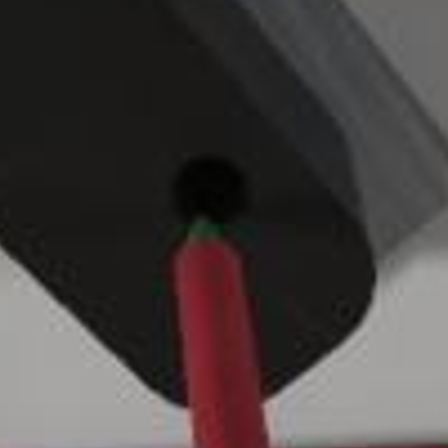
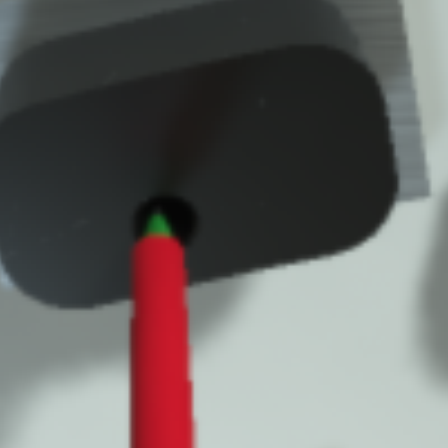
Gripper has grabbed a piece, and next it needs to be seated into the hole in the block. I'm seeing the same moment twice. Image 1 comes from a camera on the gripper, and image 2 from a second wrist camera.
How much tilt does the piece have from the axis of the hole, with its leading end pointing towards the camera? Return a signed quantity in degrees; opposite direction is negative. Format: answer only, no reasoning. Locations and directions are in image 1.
-1
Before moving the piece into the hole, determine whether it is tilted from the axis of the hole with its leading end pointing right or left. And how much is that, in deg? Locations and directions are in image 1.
2 degrees left
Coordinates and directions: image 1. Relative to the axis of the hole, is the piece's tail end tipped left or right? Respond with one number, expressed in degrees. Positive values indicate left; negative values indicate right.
-2
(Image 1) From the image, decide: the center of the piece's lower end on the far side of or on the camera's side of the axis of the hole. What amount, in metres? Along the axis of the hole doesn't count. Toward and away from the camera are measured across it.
0.002 m to the far side
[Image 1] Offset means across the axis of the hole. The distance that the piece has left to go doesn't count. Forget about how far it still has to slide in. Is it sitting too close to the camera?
No
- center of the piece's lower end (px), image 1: (200, 213)
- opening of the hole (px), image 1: (212, 195)
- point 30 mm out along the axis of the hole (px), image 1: (219, 310)
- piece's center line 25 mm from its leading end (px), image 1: (212, 305)
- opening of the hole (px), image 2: (165, 224)
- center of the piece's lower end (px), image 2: (156, 211)
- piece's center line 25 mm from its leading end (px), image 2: (158, 289)
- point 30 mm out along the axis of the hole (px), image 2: (169, 315)
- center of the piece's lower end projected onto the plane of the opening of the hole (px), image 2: (156, 210)
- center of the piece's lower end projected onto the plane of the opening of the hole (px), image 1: (200, 213)
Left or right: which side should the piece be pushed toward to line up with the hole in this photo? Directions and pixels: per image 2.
right
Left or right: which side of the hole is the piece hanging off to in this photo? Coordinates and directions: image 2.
left
